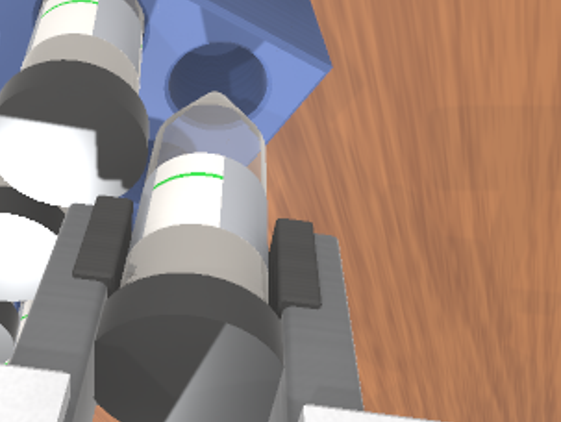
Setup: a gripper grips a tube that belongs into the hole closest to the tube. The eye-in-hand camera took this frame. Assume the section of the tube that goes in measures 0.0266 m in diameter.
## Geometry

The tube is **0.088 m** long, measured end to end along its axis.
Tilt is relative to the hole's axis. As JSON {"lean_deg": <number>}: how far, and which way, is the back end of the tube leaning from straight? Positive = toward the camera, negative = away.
{"lean_deg": 7}

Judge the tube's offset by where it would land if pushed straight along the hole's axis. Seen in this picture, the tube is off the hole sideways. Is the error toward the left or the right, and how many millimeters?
Toward the left, 1 mm

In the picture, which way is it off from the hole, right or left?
left

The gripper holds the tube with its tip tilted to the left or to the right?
The tip is tilted to the right.

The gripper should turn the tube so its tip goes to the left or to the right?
So the tip goes to the left.
